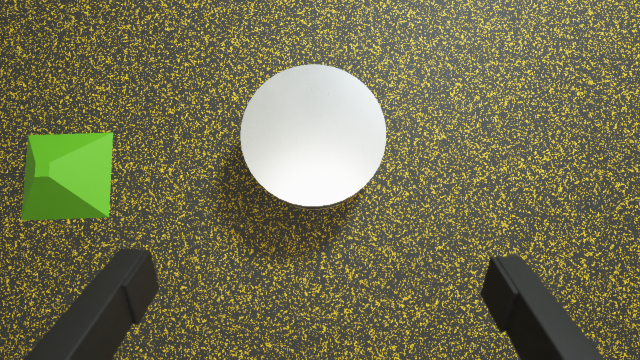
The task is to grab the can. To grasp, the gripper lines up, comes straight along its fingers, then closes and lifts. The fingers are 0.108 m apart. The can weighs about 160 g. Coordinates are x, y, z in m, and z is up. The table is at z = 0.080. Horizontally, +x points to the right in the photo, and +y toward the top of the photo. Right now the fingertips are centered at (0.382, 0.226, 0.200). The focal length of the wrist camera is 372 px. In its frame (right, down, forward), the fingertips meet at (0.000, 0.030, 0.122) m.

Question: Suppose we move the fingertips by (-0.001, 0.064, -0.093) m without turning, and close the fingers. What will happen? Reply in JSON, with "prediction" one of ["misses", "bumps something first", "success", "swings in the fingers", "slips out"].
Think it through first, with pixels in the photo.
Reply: Open fingertips: (228, 146) and (408, 149)
Their height above the table: 0.027 m
Way in: clear.
The fingers overlap it by 0.016 m from their tips.
Width at the pads: 0.084 m
Once gripped, the pads press on it head-on.
Weight: about 160 g
Center of mass: (313, 140)
The pads can hold that.
Answer: {"prediction": "success"}
